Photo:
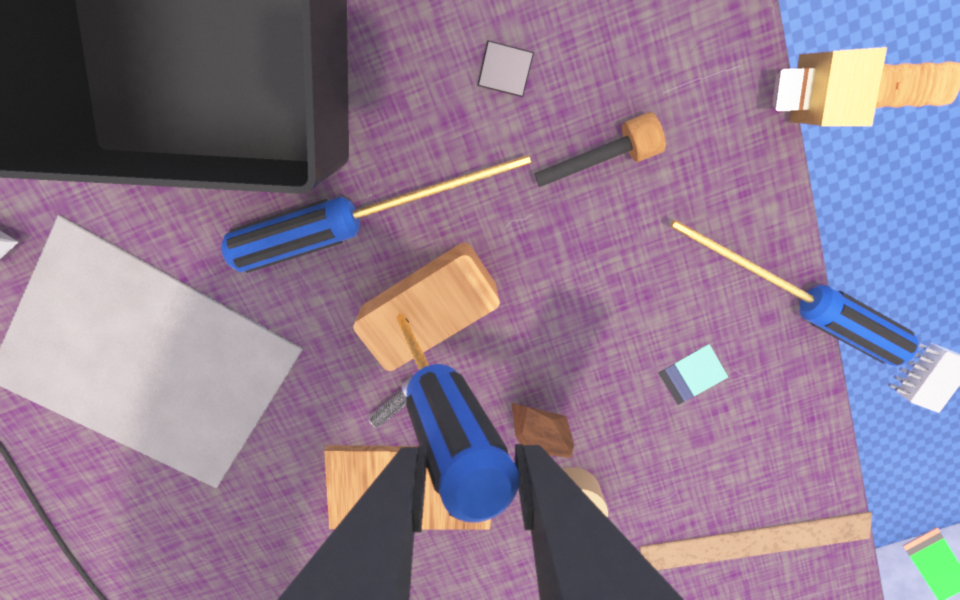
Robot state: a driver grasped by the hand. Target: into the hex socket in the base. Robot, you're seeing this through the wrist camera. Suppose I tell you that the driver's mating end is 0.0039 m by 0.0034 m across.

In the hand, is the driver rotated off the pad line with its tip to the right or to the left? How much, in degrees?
13° left
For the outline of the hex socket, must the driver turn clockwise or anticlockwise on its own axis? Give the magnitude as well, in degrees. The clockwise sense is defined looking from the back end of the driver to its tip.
Can't tell exactly from this view: somewhere between 3° anticlockwise and 33° anticlockwise. I'd look again from closer, or from another side.
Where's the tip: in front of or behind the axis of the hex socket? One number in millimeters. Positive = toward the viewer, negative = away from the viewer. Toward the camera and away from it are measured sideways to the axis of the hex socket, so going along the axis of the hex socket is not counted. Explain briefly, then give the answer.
Tip at (400, 317), hex socket at (404, 321)
Gap along the axis ≈ 0.5 mm
Pushed straight in, it lands at (400, 317)
Its miss has a component of 3.9 px toward the viewer
Scale that way ≈ 1.98 px/mm
Offset = 3.9 / 1.98 = 2.0 mm
So: 2.0
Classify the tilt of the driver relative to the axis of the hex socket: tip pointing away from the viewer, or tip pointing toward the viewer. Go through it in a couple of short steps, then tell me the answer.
Tip at (400, 317)
50 mm back along its center line: (417, 354)
If it were straight, that would be at (388, 367)
The difference has a component of 17.3 px toward the viewer
At about 2.35 px/mm, that's 17.3 / 2.35 = 7.4 mm
Its back end leans asin(7.4 / 50) = 9° that way, so its tip points away from the viewer
So: Away
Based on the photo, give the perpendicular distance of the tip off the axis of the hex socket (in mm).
2.9
